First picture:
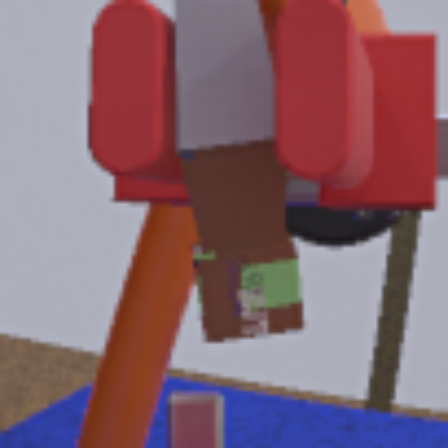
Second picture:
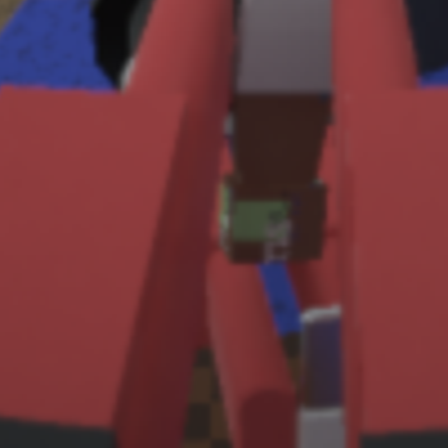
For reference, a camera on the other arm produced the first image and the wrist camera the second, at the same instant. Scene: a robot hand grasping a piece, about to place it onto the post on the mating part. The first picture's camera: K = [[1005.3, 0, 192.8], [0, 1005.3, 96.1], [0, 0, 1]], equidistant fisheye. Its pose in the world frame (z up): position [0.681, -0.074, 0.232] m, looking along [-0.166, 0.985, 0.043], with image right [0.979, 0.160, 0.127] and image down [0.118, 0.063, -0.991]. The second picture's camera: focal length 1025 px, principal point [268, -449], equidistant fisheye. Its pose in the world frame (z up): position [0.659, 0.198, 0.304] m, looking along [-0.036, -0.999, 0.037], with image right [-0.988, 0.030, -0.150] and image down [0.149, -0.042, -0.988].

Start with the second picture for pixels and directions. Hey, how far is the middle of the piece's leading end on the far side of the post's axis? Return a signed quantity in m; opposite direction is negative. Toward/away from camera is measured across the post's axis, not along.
0.0016

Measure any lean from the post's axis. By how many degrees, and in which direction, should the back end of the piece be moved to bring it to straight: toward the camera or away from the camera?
11°, toward the camera

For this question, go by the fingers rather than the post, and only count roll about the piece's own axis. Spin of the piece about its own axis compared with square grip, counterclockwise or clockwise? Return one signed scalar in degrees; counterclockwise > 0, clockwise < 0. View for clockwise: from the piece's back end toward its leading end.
17

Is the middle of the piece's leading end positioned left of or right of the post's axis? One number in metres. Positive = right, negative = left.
-0.0089

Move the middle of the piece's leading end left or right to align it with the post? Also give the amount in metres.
Right, 0.0089 m

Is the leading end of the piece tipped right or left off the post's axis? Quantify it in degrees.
Left, 3°

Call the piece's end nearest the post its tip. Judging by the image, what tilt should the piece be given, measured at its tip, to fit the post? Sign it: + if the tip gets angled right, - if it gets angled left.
3°
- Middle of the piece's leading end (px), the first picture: [252, 327]
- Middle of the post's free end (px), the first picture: [194, 394]
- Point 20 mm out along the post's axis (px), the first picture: [192, 260]
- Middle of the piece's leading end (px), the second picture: [270, 252]
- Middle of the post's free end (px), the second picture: [329, 310]
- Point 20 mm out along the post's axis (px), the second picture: [331, 207]
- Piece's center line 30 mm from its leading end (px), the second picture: [282, 68]
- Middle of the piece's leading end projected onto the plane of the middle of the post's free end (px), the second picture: [270, 304]
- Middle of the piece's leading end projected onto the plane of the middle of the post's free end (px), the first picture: [253, 399]
